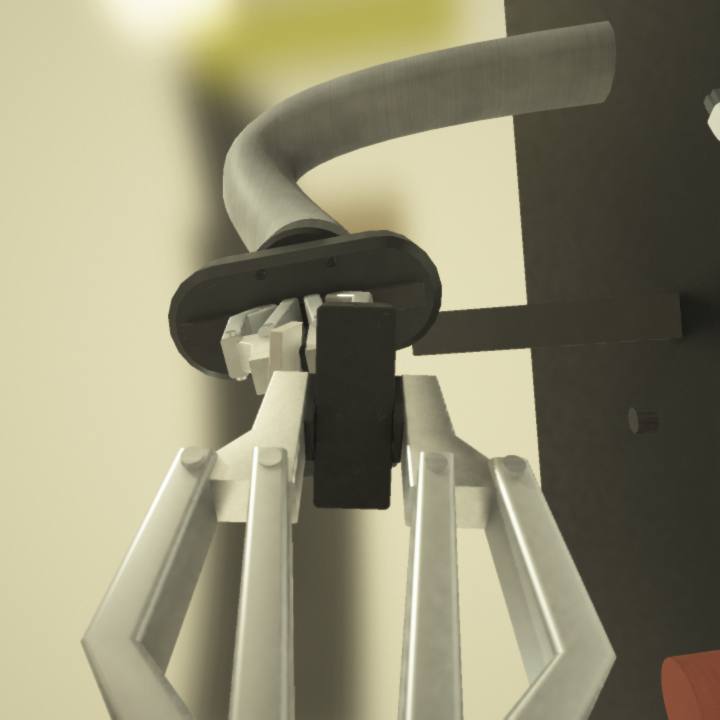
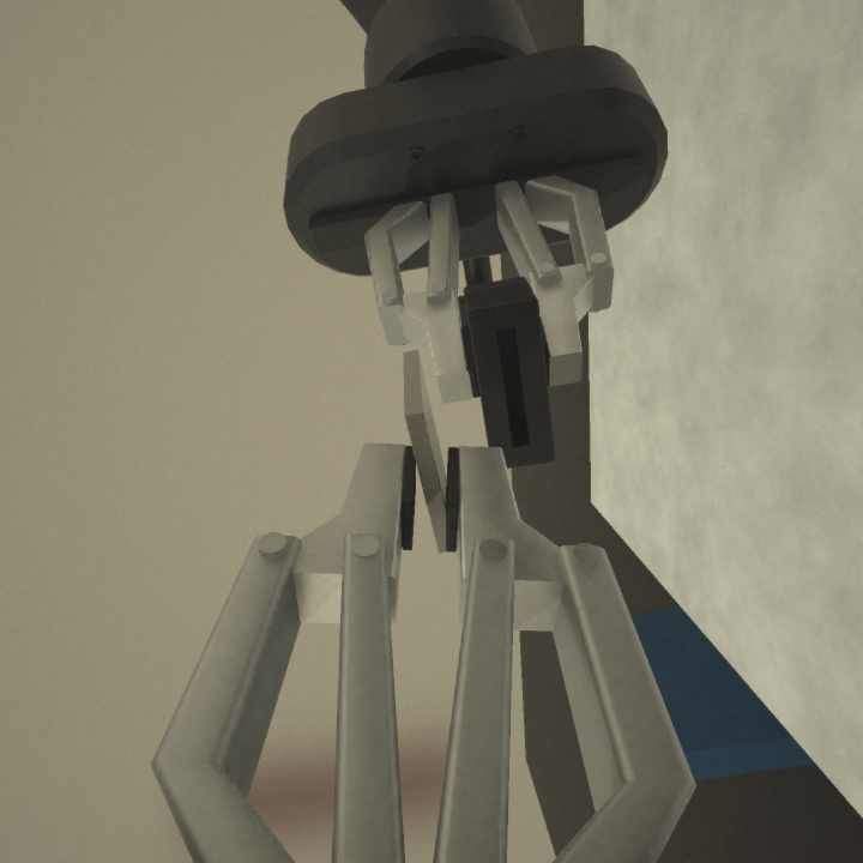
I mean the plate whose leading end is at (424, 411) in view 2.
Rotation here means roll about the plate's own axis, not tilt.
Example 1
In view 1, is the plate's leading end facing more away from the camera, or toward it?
Toward
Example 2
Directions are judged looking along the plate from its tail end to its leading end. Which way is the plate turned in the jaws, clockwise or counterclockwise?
Counterclockwise
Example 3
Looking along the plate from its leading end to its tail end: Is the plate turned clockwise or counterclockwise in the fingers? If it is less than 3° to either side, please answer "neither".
Clockwise
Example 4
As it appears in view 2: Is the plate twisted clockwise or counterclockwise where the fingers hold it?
Counterclockwise
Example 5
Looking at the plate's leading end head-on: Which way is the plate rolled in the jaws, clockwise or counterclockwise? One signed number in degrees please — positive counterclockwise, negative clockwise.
-13
